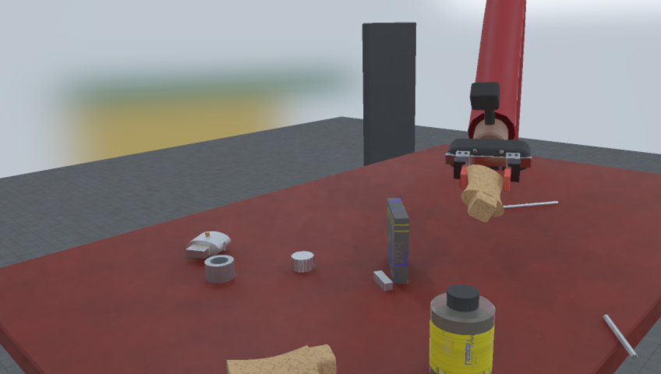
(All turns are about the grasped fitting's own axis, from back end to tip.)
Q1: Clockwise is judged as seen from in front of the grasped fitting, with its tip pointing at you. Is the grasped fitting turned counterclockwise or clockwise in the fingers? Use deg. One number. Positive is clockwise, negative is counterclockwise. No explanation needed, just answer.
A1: 26.4
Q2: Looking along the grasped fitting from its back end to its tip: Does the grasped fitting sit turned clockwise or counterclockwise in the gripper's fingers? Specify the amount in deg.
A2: counterclockwise, 26.4°
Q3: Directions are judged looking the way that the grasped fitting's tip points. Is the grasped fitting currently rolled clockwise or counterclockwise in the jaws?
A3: counterclockwise
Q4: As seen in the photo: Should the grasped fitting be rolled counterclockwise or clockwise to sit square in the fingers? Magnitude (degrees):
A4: counterclockwise, 26.4°
